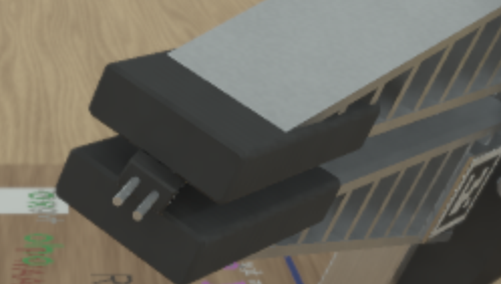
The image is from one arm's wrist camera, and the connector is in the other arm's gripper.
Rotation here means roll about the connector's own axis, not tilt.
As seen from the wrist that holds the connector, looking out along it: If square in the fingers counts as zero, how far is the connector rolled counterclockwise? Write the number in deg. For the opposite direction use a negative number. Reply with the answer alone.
+9
